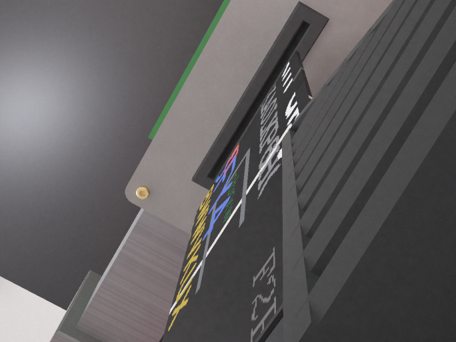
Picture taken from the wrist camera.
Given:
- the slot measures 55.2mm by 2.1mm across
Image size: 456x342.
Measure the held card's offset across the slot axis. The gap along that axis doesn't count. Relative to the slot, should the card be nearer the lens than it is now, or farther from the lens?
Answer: Nearer
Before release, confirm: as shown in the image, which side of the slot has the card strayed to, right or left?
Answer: Left
